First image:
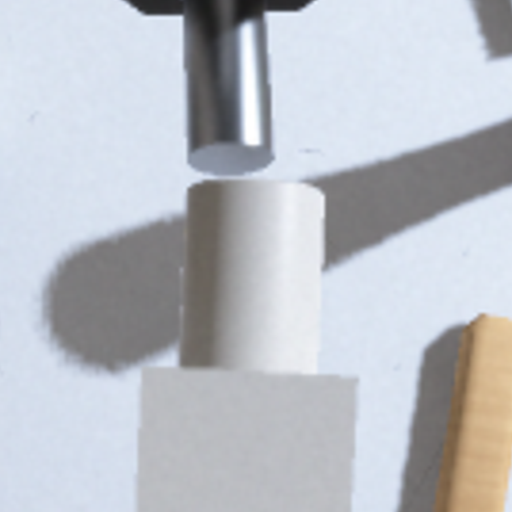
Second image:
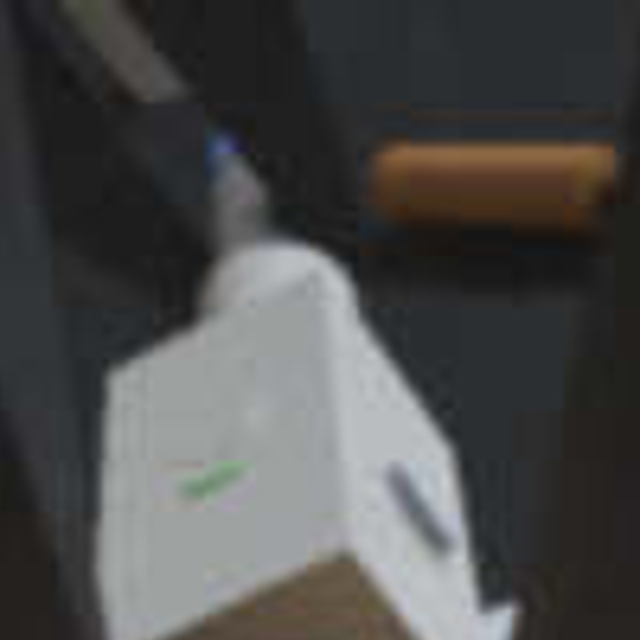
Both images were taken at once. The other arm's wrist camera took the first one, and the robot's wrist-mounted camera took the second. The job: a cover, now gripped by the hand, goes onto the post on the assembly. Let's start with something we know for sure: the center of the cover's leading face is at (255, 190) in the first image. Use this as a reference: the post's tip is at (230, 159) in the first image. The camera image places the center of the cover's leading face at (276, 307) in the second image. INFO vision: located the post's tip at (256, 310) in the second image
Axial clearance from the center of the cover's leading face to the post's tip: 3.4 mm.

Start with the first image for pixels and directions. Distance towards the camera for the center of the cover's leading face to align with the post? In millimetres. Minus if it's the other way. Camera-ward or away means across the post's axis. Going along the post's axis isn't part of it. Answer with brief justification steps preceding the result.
The first image: leading end at (255, 190), post at (230, 159)
The second image: leading end at (276, 307), post at (256, 310)
Let g be the gap along the axis, d the offset away from the first image's camera, and s the offset to the right in the first image
s ≈ 2.2 mm
In the first image it looks 3.0 mm out along the axis: 0.92 g + 0.38 d = 3.0
In the second image it looks -0.3 mm out along the axis: 0.32 g + 0.8 d - 0.51 s = -0.3
Solving: g = 3.4 mm, d = -0.3 mm
Final answer: -0.3
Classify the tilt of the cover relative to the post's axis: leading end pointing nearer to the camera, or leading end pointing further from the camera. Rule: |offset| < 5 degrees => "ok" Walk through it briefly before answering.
If it were straight, the cover would be seen about 69° from end-on
It's seen about 79° from end-on
Its rear end leans 79 - 69 = 10° further from the camera, so its leading end points nearer to the camera
Final answer: nearer
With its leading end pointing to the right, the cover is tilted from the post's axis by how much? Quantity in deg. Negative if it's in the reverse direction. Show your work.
Leading end at (255, 190)
20 mm back along its center line: (245, 406)
If it were straight, that would be at (265, 404)
The difference has a component of 20.1 px to the left
At about 11.14 px/mm, that's 20.1 / 11.14 = 1.8 mm
Its rear end leans asin(1.8 / 20) = 5° that way, so its leading end points to the right
Final answer: +5
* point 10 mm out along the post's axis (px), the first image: (235, 260)
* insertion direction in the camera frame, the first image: [-0.04, -0.99, 0.11]
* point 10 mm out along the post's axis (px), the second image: (256, 348)
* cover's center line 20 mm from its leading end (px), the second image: (285, 432)
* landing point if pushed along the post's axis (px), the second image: (275, 295)
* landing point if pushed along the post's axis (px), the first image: (254, 157)
